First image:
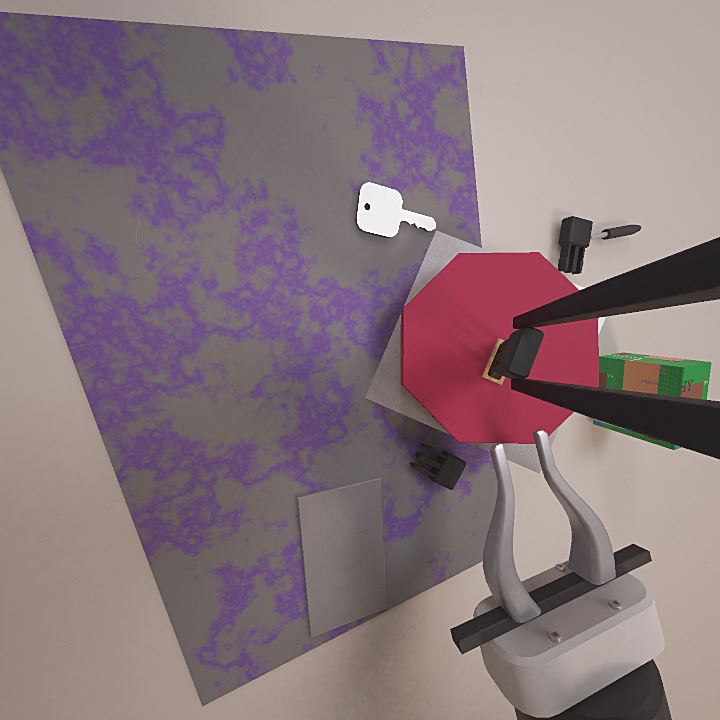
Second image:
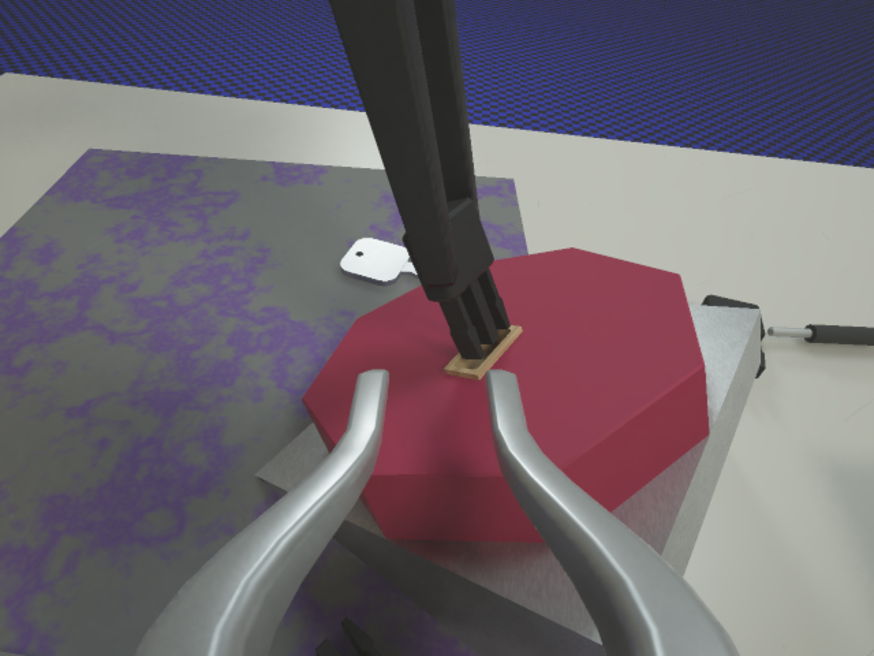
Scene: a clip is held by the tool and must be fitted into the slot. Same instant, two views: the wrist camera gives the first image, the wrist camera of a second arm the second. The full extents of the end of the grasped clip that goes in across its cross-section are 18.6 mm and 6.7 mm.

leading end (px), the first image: (502, 358)
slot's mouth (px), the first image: (500, 361)
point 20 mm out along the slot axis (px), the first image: (515, 360)
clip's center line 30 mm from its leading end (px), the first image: (519, 353)
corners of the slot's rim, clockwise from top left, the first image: (500, 342), (514, 347), (500, 380), (486, 375)
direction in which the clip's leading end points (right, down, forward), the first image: [0.17, 0.07, 0.98]
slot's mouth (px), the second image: (483, 347)
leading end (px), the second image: (487, 341)
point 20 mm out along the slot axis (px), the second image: (464, 283)
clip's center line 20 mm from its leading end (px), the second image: (461, 278)
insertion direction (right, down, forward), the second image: [0.28, 0.84, 0.47]
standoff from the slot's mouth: 1 mm
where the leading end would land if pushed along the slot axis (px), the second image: (487, 343)
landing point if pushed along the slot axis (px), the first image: (502, 358)
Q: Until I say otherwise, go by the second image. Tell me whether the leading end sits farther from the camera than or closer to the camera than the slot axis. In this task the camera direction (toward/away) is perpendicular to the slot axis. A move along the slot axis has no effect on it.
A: farther
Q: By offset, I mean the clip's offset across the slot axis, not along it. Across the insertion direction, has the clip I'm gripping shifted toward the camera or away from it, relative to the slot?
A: It has shifted away from the camera.
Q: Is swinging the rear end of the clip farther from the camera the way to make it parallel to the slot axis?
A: no
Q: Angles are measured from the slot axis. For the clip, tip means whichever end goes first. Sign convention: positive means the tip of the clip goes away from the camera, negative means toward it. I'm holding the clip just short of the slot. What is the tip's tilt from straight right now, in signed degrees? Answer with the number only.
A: -4.2
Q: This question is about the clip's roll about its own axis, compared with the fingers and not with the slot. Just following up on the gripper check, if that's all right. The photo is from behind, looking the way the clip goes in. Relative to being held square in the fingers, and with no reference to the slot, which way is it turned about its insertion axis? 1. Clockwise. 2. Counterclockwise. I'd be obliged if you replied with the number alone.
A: 1
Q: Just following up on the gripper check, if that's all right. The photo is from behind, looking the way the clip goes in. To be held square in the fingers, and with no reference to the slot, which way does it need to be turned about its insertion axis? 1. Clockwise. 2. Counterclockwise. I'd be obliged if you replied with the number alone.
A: 2
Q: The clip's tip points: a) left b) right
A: b
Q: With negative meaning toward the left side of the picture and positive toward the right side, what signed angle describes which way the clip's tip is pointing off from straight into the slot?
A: +4.7°
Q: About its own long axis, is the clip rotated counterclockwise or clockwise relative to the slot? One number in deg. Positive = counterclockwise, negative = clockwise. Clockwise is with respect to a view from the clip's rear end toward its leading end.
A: 1.9
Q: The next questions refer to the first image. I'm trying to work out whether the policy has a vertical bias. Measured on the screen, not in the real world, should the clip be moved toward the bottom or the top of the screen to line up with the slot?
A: Bottom
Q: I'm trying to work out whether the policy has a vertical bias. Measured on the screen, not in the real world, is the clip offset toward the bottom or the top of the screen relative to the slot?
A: Top
